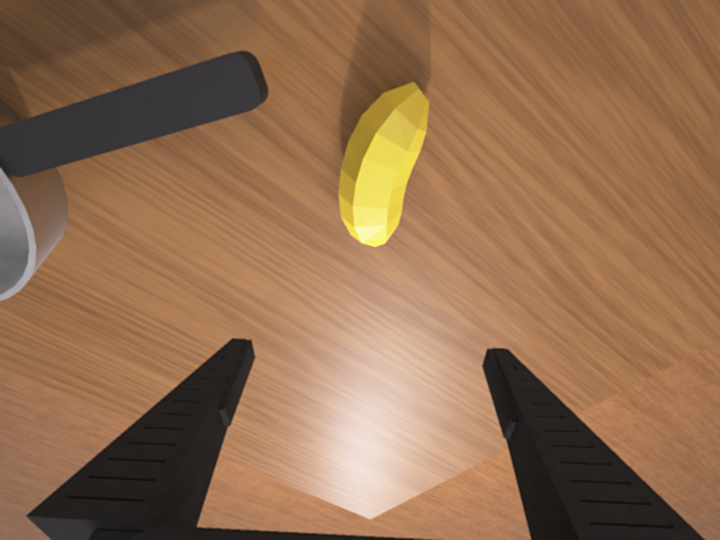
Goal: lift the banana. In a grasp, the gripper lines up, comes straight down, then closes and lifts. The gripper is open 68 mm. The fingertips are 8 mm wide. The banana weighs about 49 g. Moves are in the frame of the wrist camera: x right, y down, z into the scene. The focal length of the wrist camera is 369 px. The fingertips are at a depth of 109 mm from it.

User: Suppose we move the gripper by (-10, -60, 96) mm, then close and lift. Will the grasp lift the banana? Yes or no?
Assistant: Yes
